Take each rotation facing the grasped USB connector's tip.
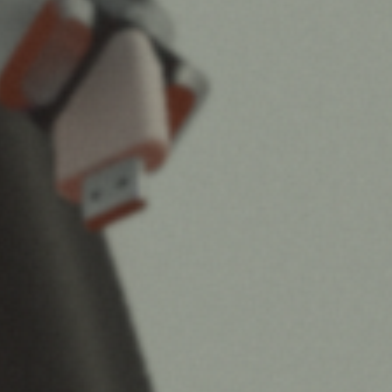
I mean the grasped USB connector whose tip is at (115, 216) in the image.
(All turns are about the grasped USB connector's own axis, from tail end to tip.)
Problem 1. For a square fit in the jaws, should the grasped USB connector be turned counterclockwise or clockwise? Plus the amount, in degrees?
Counterclockwise, 18°

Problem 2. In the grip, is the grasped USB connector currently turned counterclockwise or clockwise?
Clockwise
